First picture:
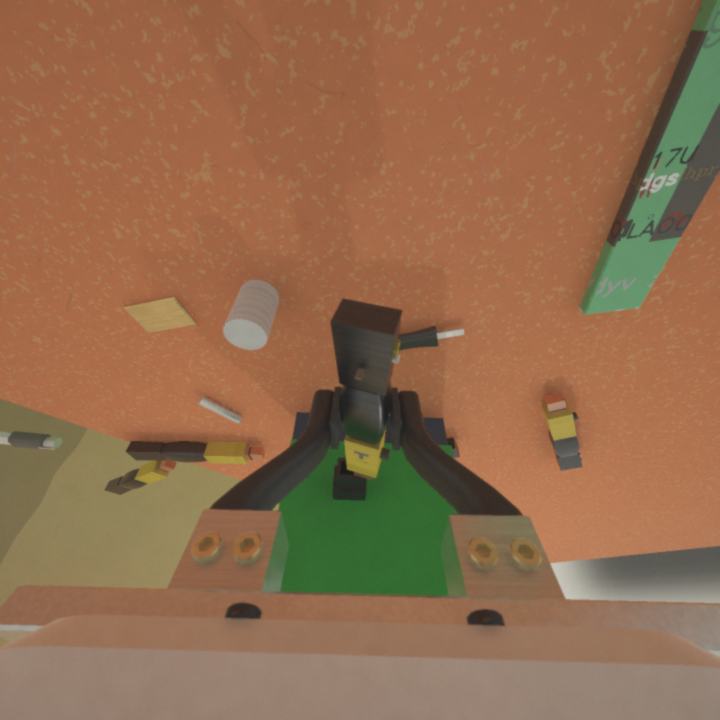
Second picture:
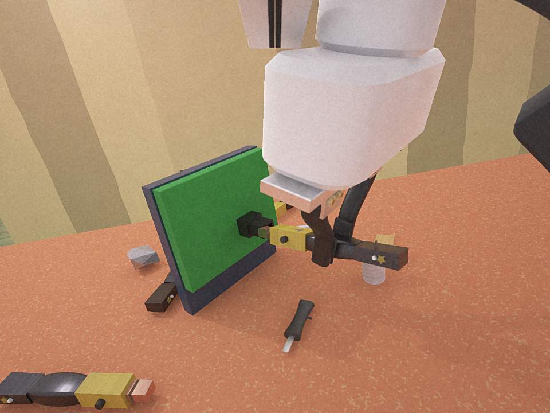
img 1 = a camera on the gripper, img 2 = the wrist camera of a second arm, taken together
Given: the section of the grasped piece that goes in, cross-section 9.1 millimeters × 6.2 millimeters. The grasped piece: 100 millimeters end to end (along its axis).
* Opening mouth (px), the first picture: (350, 467)
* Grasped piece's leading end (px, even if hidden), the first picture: (365, 471)
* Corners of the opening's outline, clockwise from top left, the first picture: (341, 460), (360, 461), (360, 474), (340, 474)
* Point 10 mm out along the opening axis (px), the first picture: (351, 458)
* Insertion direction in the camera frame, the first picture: [-0.04, 0.66, 0.75]
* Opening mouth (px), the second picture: (268, 229)
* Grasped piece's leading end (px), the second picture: (262, 231)
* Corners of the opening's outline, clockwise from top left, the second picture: (263, 228), (272, 222), (273, 230), (265, 235)
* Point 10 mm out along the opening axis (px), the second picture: (278, 231)
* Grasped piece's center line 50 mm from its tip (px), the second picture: (322, 242)
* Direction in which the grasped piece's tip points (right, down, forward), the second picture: [-0.77, -0.10, 0.63]
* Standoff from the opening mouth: 0.6 mm
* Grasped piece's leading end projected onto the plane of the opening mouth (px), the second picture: (261, 231)
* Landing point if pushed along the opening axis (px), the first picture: (365, 472)

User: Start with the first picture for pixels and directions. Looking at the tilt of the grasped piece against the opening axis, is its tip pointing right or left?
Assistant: Right

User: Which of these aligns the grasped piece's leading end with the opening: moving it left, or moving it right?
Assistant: Left

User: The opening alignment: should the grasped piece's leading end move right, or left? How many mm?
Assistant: Left, 7.1 mm

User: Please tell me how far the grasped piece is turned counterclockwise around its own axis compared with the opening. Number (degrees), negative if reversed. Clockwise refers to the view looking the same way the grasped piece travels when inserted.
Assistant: -16.0

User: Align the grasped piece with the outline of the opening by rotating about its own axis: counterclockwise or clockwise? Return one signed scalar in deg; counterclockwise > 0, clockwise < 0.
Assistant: 16.0

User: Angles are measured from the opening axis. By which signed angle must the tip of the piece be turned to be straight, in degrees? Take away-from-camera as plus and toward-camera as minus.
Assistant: -2.4°

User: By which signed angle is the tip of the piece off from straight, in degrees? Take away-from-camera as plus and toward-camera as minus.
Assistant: +2.4°

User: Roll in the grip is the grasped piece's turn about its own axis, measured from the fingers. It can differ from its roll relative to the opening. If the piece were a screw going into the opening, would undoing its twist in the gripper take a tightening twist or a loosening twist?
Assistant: It would take a loosening twist of 16.0 degrees.

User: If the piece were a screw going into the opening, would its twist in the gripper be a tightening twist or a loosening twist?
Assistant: It would be a tightening twist of 16.0 degrees.

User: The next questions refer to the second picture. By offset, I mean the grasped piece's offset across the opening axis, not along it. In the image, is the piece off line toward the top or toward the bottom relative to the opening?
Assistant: Toward the bottom

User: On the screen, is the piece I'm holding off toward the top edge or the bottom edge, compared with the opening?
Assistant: bottom
